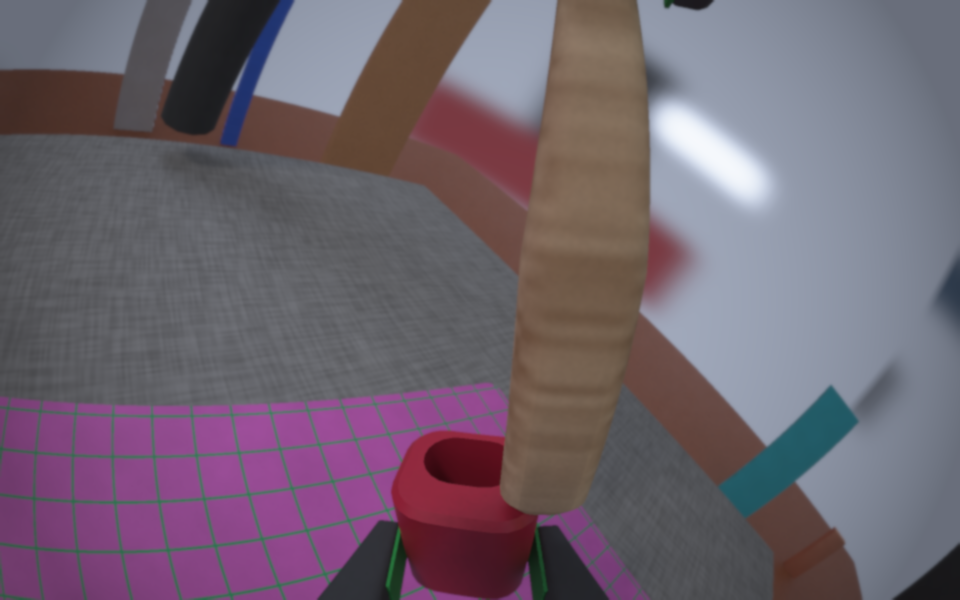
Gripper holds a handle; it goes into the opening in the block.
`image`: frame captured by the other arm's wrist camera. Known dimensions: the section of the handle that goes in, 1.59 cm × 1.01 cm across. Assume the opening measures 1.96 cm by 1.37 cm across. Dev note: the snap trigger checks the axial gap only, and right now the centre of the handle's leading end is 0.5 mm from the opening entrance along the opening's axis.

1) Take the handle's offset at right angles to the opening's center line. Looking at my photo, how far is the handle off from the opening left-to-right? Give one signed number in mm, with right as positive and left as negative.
+14.7 mm
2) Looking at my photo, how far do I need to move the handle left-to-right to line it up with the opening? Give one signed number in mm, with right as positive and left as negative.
-14.7 mm
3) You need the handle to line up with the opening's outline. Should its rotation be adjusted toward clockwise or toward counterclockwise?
It should be adjusted toward clockwise.
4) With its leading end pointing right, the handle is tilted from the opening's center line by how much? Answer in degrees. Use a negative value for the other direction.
-0.8
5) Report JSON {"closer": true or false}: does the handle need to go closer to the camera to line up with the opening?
{"closer": false}
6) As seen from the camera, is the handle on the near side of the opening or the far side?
near
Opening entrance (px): (470, 461)
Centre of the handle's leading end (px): (541, 502)
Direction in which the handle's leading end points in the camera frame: [-0.03, 0.93, 0.37]
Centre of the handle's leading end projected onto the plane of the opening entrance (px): (540, 503)
